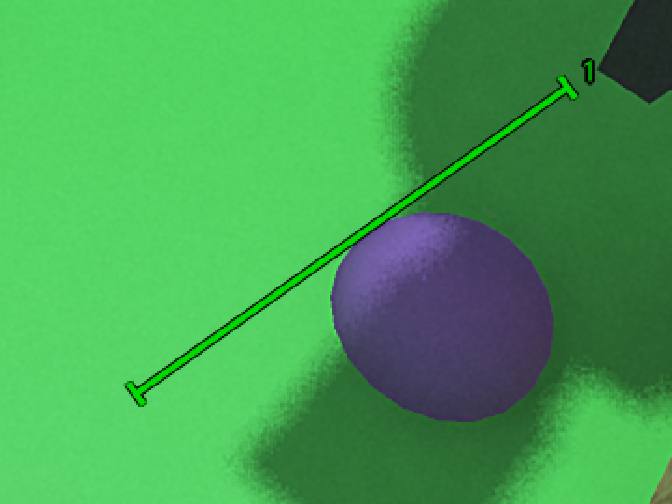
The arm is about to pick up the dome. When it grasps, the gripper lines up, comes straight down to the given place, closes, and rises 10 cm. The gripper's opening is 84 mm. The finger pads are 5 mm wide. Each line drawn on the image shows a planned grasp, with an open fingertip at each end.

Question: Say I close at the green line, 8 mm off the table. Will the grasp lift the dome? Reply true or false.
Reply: false
